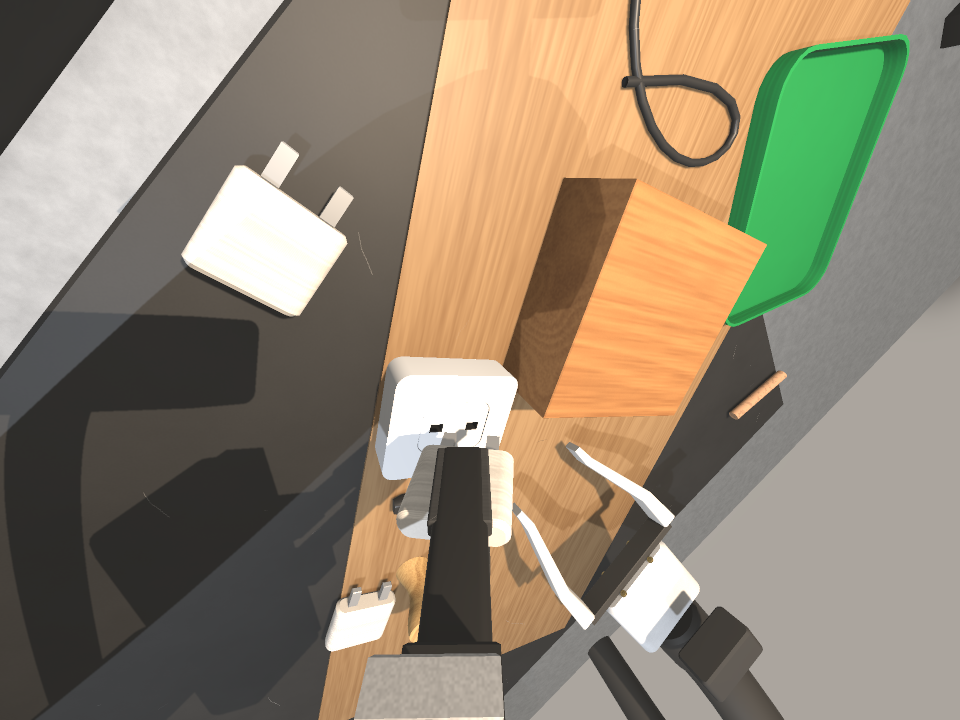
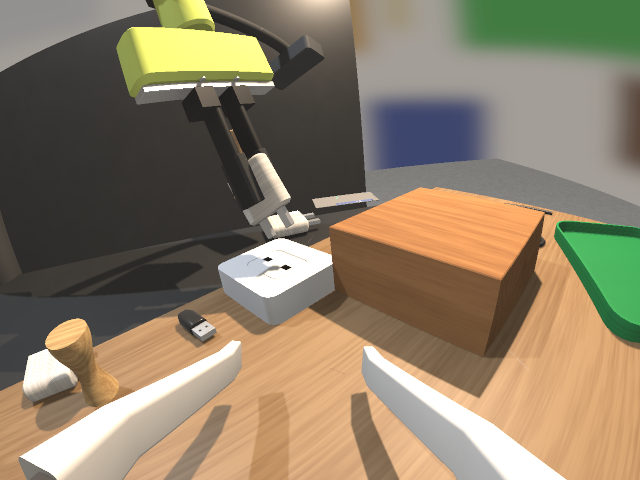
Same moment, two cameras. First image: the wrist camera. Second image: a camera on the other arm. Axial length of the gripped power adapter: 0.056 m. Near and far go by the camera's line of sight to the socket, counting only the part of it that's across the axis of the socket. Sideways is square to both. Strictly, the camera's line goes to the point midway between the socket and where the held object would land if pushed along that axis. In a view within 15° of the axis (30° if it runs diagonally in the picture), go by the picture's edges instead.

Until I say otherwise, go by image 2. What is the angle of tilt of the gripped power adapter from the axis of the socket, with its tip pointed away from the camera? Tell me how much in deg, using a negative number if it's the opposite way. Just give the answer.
-24
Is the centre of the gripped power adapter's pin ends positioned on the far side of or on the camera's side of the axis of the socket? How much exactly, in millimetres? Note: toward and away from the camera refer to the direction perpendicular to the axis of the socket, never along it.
6.0 mm to the far side
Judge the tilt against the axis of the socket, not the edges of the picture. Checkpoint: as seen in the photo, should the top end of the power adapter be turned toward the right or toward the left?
right
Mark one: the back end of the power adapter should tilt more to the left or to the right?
right
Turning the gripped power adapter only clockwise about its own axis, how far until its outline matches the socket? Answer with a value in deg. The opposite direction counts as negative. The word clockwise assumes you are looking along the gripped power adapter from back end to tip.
+14
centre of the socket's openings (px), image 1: (454, 427)
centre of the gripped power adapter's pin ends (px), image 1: (471, 436)
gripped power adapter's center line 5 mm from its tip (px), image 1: (470, 443)
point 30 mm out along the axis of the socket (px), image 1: (476, 462)
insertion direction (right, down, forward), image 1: [-0.42, -0.43, 0.80]
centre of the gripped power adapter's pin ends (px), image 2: (281, 231)
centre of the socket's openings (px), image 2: (276, 263)
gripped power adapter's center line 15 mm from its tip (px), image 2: (271, 214)
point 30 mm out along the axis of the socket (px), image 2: (270, 225)
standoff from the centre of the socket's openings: 21.6 mm
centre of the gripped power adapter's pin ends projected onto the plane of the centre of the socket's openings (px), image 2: (285, 258)
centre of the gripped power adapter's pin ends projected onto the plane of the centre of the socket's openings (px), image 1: (456, 413)
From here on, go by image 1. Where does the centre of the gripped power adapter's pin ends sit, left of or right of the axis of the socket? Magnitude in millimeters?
5.1 mm right
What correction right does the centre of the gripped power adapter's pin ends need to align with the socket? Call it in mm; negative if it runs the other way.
-5.1
